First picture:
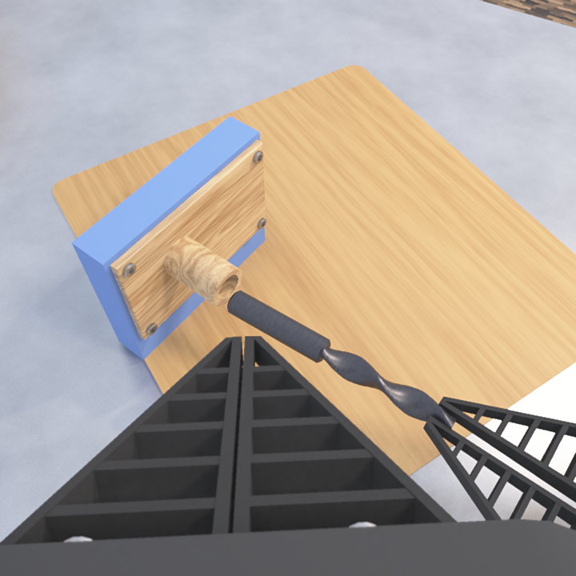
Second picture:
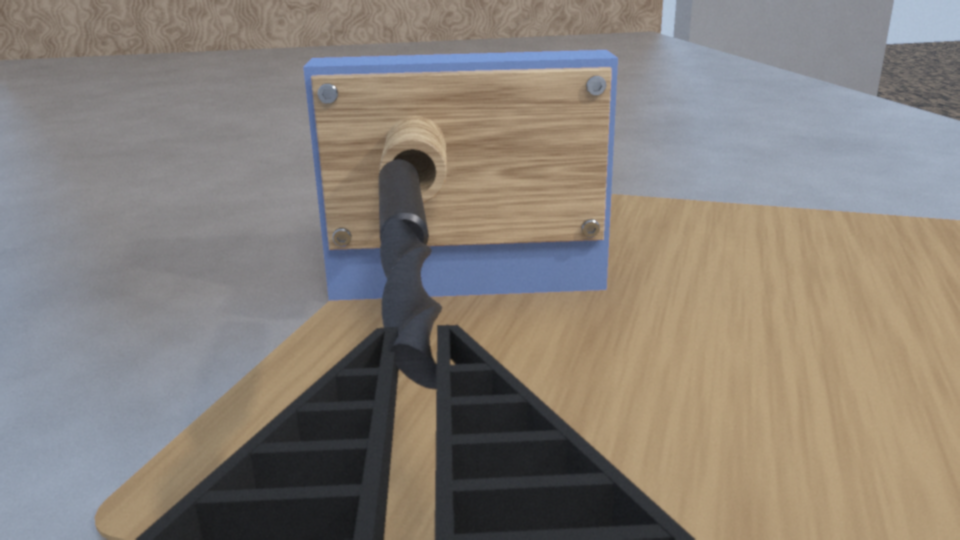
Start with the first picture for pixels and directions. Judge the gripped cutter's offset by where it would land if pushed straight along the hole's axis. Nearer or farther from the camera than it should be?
nearer
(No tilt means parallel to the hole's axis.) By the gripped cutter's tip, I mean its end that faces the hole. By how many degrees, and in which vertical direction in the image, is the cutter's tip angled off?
4° down
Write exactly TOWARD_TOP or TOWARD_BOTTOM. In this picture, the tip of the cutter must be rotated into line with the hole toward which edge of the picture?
TOWARD_TOP
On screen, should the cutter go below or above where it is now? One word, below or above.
above
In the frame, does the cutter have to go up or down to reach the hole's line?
It has to go up in the frame.
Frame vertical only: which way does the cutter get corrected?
Toward the top
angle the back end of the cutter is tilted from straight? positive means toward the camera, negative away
-2°
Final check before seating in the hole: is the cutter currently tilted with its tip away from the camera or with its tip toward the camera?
It is tilted with its tip 2° toward the camera.
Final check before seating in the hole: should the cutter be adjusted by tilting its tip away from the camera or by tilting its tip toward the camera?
It should be adjusted by tilting its tip 2° away from the camera.
